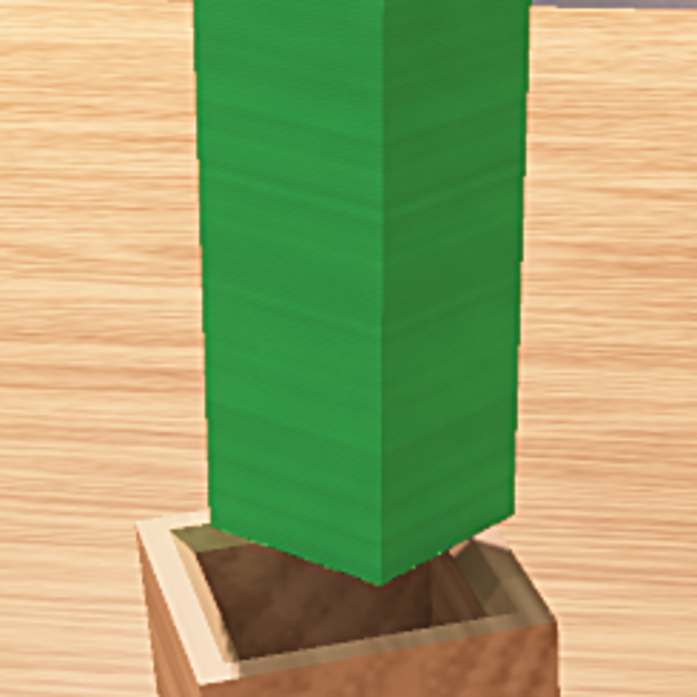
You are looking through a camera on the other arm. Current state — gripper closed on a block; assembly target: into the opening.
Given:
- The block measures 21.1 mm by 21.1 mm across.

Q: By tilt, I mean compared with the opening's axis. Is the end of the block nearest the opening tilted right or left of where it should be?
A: left
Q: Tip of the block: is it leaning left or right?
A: Left.
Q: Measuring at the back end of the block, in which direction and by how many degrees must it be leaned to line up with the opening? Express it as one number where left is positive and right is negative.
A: +4°
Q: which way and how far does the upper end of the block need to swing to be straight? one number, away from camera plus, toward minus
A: -3°
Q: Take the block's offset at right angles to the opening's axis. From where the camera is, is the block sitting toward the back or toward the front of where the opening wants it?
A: back
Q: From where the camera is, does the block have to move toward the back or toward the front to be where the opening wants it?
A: front
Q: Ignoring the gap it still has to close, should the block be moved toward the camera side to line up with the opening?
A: Yes
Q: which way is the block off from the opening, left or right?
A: right
